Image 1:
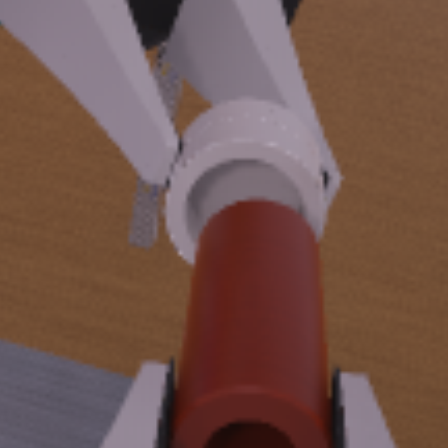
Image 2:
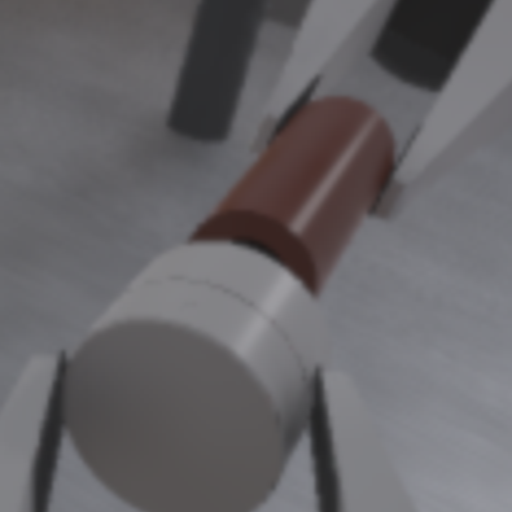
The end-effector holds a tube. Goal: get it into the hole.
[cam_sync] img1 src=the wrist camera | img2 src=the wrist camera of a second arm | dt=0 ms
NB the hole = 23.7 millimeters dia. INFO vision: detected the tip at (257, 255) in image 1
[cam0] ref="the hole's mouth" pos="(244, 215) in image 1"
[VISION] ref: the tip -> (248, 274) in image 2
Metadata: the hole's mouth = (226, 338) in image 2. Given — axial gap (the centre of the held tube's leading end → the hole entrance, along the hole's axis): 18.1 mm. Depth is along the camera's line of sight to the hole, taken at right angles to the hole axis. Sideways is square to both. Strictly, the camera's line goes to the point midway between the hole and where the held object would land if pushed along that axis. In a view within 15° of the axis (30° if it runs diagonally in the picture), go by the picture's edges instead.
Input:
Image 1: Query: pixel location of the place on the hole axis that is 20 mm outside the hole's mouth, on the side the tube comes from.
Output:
(241, 261)
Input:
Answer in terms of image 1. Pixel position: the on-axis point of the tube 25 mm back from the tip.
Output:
(254, 326)
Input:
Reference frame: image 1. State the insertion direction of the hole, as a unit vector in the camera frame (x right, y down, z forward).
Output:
[0.13, -0.41, 0.90]
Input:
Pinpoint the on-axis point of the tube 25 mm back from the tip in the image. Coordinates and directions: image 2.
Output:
(292, 213)
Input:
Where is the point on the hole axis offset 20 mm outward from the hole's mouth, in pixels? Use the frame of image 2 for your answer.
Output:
(267, 279)
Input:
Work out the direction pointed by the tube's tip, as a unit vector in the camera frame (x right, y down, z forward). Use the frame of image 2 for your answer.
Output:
[-0.43, 0.37, -0.82]
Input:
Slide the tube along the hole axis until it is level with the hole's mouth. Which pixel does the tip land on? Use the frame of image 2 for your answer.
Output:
(210, 327)
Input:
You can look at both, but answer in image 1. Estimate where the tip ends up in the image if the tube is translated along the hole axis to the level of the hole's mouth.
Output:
(259, 213)
